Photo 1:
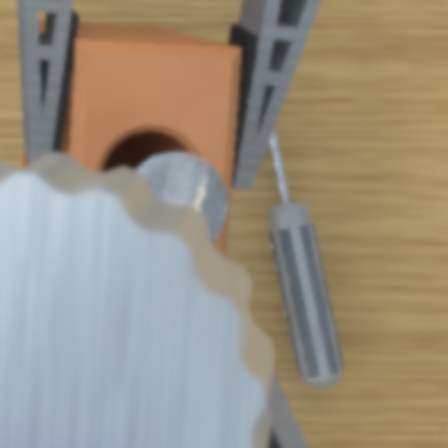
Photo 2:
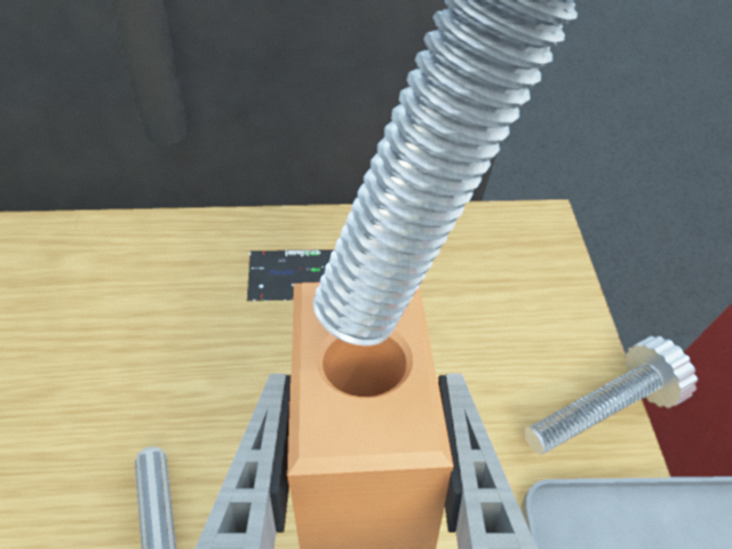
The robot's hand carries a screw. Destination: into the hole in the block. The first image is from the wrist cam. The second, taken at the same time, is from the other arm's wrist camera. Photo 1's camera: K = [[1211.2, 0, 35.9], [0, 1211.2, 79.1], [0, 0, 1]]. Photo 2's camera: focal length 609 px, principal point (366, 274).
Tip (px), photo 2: (353, 314)

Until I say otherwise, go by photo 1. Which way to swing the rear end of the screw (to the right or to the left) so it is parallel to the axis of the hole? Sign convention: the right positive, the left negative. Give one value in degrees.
20
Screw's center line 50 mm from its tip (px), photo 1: (136, 257)
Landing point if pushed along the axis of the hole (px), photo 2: (353, 355)
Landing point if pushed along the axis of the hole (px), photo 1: (163, 186)
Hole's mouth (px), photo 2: (364, 358)

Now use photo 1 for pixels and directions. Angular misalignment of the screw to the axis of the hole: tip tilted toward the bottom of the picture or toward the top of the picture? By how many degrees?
Down, 1°

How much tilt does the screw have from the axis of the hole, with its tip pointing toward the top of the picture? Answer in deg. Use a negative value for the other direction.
-1
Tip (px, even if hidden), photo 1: (178, 200)
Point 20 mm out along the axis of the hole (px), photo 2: (365, 300)

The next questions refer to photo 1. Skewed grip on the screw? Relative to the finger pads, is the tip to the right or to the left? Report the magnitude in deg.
Right, 15°
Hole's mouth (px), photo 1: (150, 180)
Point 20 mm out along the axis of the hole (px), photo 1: (171, 199)
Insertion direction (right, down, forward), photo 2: [-0.01, 0.73, 0.68]

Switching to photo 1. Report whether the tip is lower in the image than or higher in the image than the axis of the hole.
Lower

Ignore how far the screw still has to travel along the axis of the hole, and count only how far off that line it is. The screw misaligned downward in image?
Yes
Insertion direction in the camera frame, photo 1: [-0.10, -0.09, 0.99]

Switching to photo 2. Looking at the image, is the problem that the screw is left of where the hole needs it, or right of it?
It's left of it.

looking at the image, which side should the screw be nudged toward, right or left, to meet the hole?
right
